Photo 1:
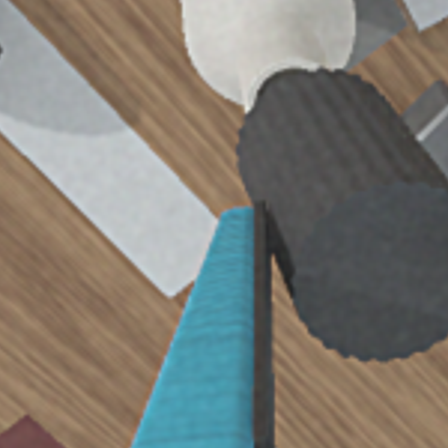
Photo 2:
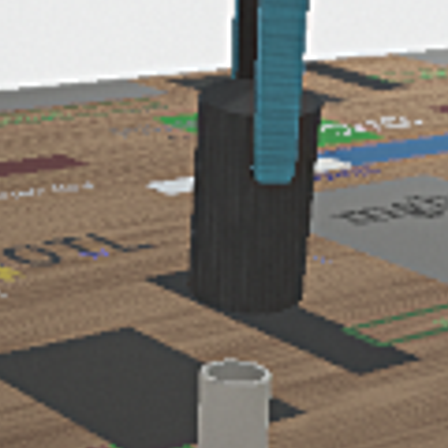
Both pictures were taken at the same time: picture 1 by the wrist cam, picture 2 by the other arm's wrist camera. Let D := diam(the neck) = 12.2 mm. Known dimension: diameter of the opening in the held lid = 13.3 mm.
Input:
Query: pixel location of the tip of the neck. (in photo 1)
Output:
(293, 104)
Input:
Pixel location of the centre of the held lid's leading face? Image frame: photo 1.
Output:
(317, 146)
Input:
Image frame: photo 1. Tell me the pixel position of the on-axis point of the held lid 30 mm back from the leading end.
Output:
(388, 267)
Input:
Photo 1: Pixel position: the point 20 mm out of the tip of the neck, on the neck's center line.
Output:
(313, 171)
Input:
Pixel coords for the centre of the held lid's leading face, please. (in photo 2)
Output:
(245, 289)
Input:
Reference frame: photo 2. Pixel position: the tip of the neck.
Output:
(235, 372)
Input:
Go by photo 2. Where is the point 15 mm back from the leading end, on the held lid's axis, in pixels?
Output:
(252, 201)
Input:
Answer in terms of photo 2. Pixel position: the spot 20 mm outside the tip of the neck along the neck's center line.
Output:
(242, 256)
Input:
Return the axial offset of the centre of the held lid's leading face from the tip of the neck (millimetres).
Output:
14.7 mm
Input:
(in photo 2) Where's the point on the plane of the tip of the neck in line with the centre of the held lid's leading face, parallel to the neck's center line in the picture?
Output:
(240, 374)
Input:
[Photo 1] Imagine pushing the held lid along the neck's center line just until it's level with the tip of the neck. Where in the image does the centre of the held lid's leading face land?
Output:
(302, 98)
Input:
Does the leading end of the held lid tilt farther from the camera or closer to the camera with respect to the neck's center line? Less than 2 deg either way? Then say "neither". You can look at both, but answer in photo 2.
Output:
farther
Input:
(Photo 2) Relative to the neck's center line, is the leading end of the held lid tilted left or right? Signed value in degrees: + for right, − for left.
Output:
-1
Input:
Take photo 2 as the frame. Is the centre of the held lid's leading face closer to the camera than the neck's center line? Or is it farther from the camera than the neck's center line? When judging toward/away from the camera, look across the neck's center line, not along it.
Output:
closer
